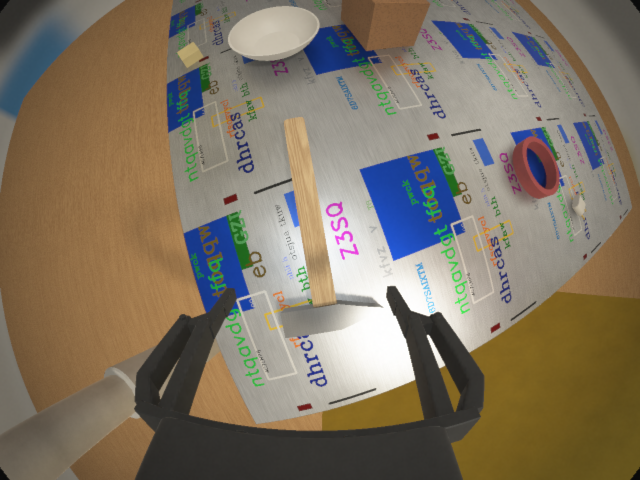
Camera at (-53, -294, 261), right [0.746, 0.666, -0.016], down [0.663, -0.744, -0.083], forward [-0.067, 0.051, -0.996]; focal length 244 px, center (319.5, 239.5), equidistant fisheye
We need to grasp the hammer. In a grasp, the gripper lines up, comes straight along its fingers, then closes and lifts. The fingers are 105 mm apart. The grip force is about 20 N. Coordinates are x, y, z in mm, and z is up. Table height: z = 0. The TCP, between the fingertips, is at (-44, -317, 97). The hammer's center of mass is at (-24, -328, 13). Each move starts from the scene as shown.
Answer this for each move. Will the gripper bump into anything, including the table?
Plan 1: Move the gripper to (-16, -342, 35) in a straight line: No.
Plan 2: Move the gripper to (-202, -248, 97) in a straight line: No.
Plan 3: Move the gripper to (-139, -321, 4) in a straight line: Yes.
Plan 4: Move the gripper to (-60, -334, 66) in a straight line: No.
